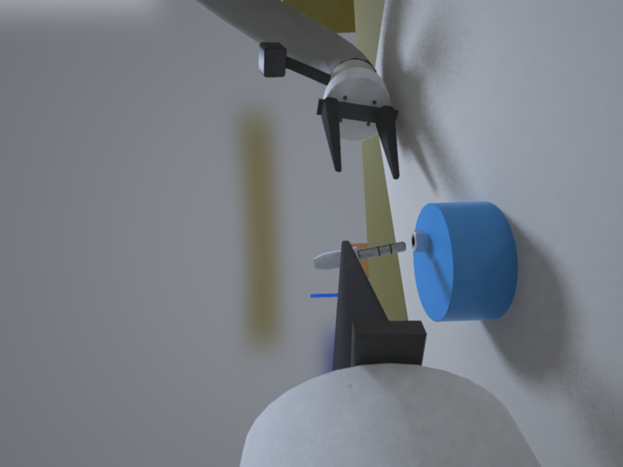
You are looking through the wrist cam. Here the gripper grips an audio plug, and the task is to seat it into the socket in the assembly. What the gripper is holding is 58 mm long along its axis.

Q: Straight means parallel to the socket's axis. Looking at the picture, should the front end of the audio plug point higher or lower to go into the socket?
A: lower
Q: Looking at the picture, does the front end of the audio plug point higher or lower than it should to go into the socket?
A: higher
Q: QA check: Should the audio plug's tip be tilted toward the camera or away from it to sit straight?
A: The tip should be tilted 4.3° away from the camera.
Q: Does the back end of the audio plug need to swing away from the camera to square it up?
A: No
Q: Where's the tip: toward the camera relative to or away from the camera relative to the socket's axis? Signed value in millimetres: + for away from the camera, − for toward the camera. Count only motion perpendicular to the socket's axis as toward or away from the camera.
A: -0.3
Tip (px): (405, 246)
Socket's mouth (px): (413, 241)
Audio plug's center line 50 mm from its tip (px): (326, 261)
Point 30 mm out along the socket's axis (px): (365, 242)
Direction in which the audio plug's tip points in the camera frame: [0.98, -0.20, -0.08]
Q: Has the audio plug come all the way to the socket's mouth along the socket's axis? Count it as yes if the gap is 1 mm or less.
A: No
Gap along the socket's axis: 5.1 mm
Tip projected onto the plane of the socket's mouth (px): (413, 245)
